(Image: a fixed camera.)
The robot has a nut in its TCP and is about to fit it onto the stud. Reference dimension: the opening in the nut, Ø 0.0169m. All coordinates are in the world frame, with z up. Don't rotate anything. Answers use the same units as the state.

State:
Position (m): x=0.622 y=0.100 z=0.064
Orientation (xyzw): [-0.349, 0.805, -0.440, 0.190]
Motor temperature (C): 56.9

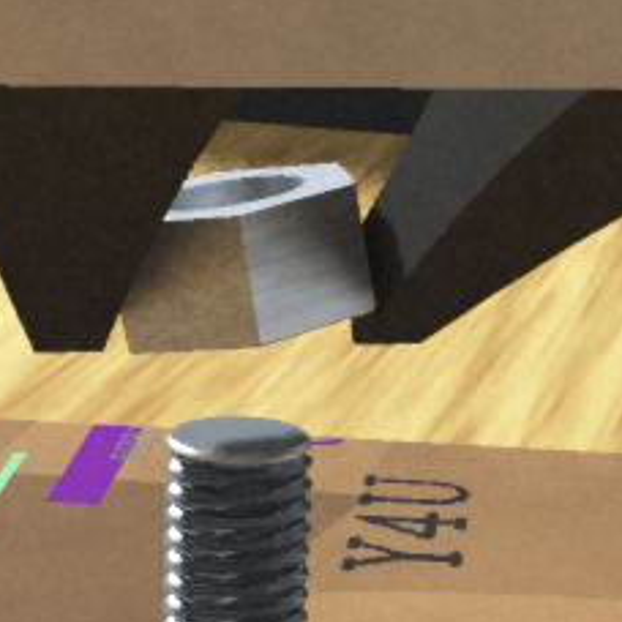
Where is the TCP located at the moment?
x=0.622 y=0.100 z=0.064

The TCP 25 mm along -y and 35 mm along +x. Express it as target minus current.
x=0.035 y=-0.025 z=0.000
